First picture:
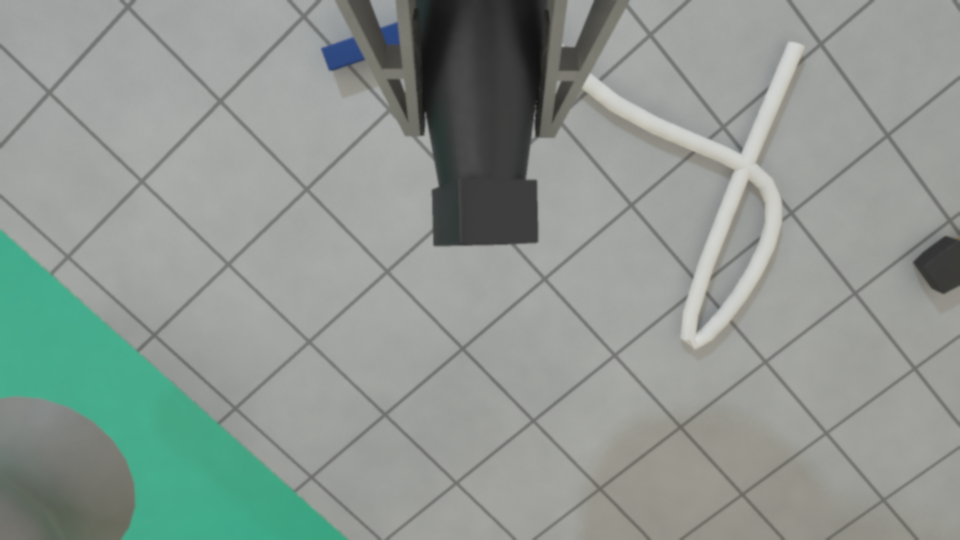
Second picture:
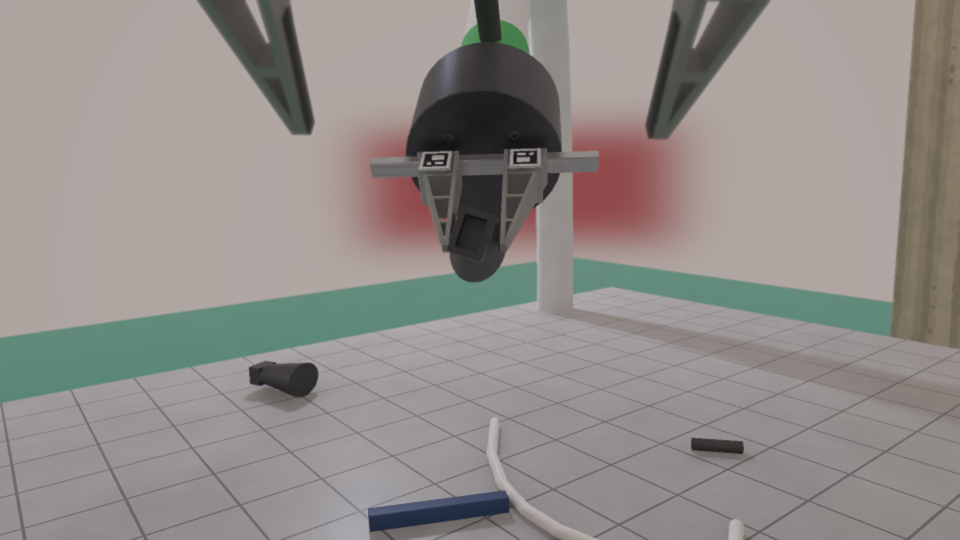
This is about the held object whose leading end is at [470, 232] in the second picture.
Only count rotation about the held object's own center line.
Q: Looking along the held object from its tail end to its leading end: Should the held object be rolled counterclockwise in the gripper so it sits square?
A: No
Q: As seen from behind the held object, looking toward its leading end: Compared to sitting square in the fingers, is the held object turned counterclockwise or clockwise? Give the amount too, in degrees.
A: Counterclockwise, 17.9°
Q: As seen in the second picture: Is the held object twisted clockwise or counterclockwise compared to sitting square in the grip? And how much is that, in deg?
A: Clockwise, 17.9°
